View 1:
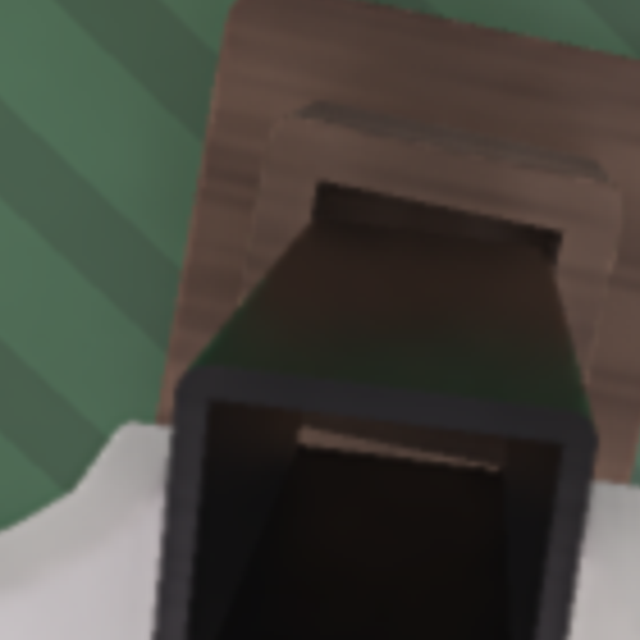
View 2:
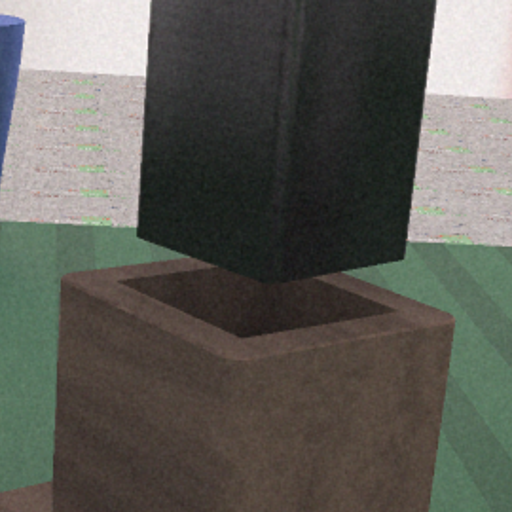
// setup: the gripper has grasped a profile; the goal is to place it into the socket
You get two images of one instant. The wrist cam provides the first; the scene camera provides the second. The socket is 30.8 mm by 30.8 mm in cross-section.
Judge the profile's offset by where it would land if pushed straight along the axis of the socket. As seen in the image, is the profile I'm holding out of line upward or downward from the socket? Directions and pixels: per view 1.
downward
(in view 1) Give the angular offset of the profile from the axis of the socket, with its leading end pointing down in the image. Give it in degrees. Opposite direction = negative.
0
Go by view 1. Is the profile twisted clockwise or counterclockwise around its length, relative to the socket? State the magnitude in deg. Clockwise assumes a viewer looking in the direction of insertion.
counterclockwise, 5 degrees
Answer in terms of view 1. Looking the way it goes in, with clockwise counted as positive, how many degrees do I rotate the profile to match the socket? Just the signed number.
+5
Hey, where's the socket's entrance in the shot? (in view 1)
(416, 327)
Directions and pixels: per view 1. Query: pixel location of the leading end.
(413, 355)
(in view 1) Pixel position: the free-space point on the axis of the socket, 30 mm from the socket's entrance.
(406, 372)
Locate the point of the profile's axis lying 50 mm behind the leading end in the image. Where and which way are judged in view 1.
(394, 450)
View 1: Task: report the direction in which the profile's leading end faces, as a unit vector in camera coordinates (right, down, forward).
[0.00, -0.23, 0.97]
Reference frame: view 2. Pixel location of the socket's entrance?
(256, 295)
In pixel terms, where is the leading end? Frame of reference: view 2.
(270, 246)
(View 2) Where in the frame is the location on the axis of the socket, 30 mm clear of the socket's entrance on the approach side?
(274, 95)
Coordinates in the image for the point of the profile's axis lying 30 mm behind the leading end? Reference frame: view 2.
(289, 43)
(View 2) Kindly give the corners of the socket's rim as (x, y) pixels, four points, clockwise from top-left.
(114, 280), (268, 259), (400, 311), (241, 338)
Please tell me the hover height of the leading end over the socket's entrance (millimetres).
7.3 mm
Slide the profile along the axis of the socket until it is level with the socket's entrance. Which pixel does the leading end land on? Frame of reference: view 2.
(266, 293)
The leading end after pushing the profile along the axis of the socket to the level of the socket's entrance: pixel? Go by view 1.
(415, 345)
